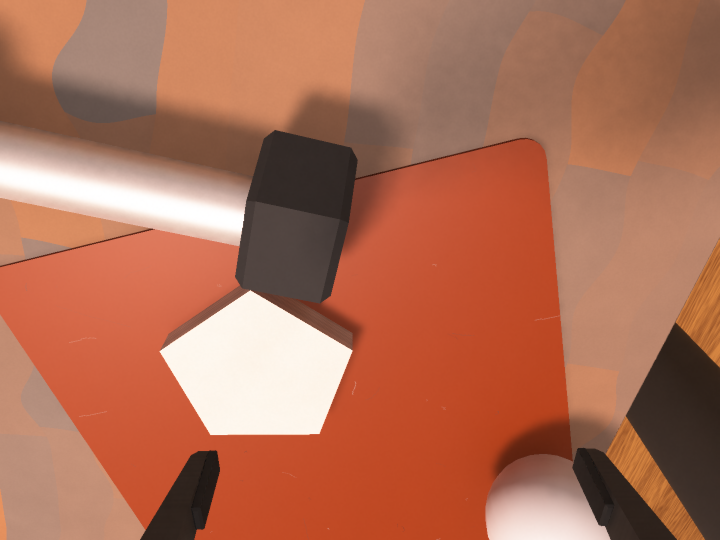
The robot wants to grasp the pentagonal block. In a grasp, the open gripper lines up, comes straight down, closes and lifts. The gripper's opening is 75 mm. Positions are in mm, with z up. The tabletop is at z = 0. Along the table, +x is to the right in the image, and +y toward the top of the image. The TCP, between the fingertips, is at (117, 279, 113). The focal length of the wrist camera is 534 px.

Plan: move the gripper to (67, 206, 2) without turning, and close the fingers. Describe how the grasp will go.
It's held firmly, and lifts cleanly.

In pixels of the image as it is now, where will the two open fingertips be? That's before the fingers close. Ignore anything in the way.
(182, 384) and (347, 383)

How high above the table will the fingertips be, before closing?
2 mm

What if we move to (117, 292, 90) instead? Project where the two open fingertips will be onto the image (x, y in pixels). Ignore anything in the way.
(234, 341) and (547, 340)

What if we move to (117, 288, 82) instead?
(241, 334) and (535, 334)
